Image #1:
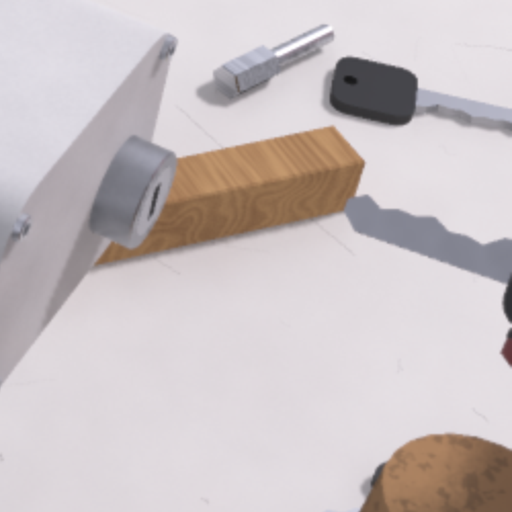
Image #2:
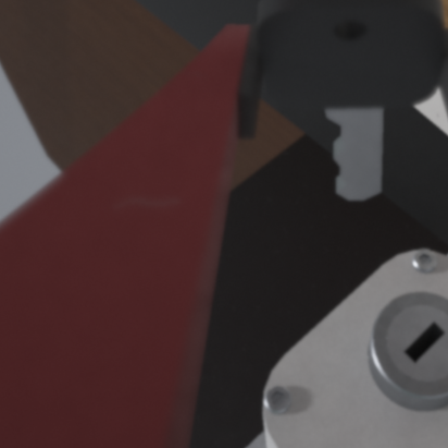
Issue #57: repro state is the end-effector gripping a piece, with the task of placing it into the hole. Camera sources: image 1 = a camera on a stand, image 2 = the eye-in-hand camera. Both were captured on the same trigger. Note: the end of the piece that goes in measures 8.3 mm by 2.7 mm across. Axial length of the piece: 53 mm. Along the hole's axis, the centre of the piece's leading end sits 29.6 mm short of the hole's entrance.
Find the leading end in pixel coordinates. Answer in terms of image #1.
[347, 205]

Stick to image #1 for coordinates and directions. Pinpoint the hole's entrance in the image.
[153, 201]

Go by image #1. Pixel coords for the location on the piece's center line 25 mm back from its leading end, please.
[484, 252]

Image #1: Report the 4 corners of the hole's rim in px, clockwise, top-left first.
[161, 180], [153, 213], [146, 222], [154, 189]

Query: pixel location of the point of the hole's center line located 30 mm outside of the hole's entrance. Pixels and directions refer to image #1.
[308, 270]

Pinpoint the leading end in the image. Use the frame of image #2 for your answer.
[356, 192]

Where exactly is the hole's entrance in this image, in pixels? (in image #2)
[424, 342]

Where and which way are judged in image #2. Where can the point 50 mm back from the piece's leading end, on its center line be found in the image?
[350, 11]

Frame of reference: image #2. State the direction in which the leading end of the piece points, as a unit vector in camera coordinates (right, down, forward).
[0.04, 0.57, 0.82]

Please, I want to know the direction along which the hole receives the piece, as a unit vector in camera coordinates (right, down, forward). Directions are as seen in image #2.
[-0.04, 0.62, 0.78]

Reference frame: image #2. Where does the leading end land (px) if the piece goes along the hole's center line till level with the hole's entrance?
[347, 267]

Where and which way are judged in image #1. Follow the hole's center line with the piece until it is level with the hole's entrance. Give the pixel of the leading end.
[198, 142]

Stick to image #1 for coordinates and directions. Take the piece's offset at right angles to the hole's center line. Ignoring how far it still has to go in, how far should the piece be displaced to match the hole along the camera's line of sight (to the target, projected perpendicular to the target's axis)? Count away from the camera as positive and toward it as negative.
-15 mm

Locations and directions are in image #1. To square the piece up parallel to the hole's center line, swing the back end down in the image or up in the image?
down

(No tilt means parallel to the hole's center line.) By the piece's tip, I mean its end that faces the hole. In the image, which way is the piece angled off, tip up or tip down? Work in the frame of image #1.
Tip down

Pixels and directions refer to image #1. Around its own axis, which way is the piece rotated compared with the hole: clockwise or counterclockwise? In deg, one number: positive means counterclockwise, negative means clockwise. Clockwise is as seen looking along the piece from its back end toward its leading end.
-43.5

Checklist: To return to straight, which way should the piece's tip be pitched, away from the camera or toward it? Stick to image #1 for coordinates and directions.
The tip should be pitched 4.1° toward the camera.
